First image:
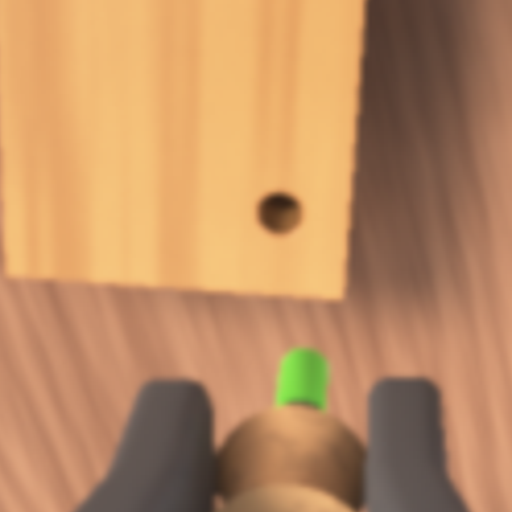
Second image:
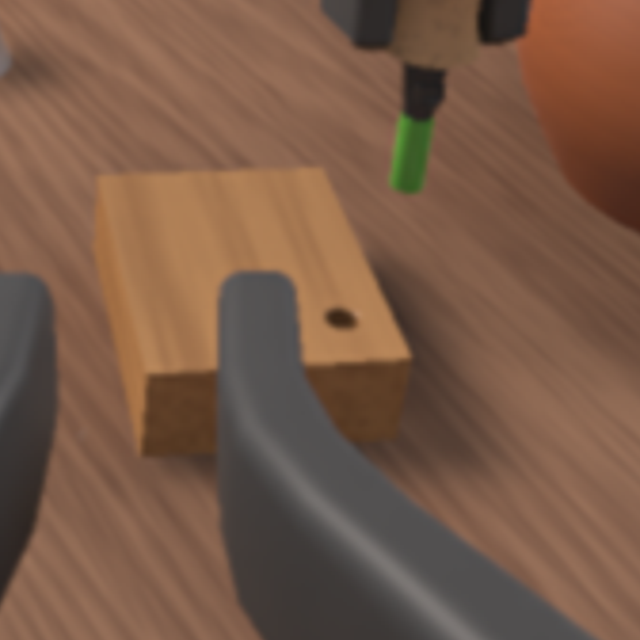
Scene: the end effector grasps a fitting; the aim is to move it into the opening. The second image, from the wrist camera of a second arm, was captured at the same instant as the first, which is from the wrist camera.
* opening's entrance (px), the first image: [280, 214]
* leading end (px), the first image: [304, 368]
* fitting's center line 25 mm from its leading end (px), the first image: [292, 487]
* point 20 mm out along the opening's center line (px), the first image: [267, 285]
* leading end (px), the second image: [406, 186]
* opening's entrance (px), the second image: [342, 318]
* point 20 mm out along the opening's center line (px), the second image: [358, 214]
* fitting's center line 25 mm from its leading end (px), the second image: [430, 32]
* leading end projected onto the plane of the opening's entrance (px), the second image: [380, 337]
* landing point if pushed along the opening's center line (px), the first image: [317, 257]
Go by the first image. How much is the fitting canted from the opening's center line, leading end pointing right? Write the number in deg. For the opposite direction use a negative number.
-0.2
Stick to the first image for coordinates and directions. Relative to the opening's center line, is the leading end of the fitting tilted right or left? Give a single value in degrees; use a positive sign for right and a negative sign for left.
-0.2
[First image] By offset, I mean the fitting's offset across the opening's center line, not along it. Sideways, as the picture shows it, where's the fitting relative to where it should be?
Too far right
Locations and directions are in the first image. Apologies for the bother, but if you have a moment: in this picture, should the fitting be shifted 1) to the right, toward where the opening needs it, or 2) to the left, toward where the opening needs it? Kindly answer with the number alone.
2
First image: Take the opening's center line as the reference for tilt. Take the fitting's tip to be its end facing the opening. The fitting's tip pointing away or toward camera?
away
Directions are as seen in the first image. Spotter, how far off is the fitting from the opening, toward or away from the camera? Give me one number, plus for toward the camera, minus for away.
-5 mm
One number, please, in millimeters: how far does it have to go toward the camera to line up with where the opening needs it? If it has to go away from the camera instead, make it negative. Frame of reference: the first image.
+5 mm
